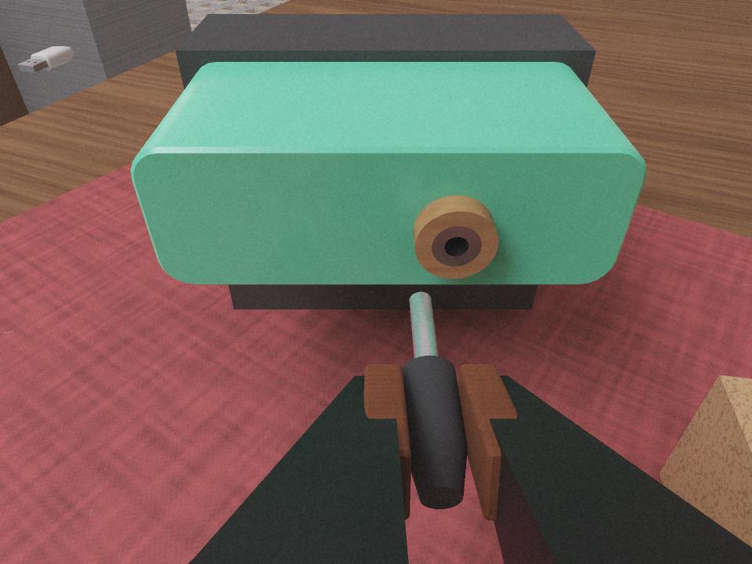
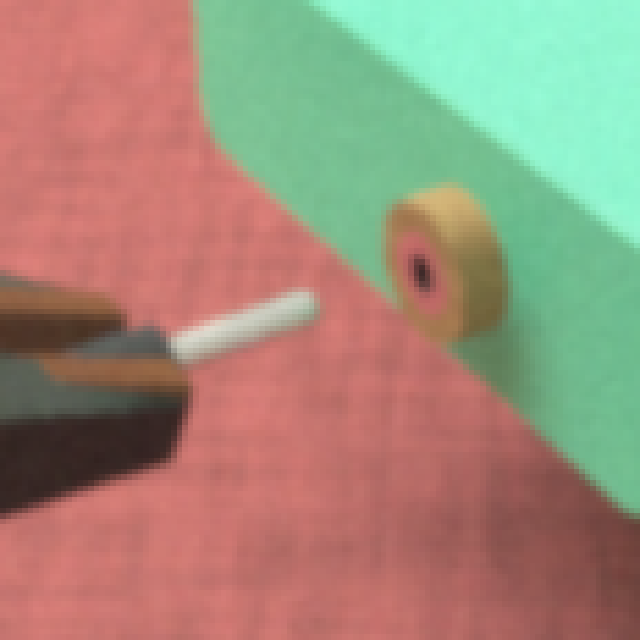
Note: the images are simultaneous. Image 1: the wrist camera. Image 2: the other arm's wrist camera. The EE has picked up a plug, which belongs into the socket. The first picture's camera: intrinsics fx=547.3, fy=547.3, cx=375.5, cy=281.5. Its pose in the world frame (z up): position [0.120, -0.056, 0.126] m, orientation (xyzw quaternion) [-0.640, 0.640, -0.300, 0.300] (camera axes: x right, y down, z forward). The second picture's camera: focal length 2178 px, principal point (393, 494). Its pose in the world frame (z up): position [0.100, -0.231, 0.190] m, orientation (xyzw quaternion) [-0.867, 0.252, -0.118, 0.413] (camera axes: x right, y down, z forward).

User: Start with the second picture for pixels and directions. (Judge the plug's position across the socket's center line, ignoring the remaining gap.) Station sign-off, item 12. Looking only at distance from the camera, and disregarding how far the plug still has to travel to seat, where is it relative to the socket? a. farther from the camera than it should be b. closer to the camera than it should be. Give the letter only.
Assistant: a
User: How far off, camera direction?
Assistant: 8.8 mm too far from the camera.
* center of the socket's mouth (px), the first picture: (456, 246)
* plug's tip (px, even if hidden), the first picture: (419, 297)
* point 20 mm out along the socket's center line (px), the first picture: (470, 319)
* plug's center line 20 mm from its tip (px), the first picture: (429, 383)
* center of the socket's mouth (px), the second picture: (422, 274)
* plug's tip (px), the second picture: (313, 307)
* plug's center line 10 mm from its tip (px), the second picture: (231, 337)
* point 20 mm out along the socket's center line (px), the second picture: (255, 333)
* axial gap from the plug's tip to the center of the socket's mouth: 0.0091 m
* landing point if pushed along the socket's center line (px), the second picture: (385, 281)
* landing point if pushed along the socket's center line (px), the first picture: (417, 267)
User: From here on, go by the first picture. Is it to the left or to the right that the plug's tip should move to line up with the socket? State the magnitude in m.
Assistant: 0.0080 m right
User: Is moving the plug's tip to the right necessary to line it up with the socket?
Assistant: yes
